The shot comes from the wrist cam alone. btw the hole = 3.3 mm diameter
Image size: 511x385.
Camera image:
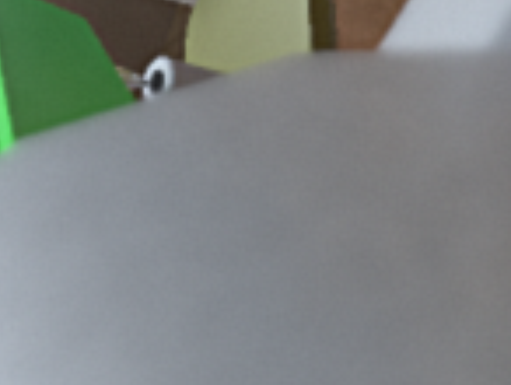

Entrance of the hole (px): (156,81)
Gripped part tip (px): (150,84)
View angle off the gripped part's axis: 54°
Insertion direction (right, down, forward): [0.85, 0.23, 0.48]
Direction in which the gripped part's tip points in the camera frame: [0.83, 0.22, 0.51]
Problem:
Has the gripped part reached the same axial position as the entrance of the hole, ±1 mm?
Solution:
Yes
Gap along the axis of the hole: 0.2 mm
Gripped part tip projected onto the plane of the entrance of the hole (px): (151,84)
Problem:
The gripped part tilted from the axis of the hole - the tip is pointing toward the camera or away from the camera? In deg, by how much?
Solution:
Can't tell exactly from this view: somewhere between 30° toward and 16° away. A closer look or another angle would help.
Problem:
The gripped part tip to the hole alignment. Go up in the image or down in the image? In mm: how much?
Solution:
Up, 0.6 mm
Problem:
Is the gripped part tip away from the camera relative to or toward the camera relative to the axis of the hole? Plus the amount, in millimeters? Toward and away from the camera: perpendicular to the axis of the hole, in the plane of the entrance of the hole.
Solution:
Away, 1.0 mm
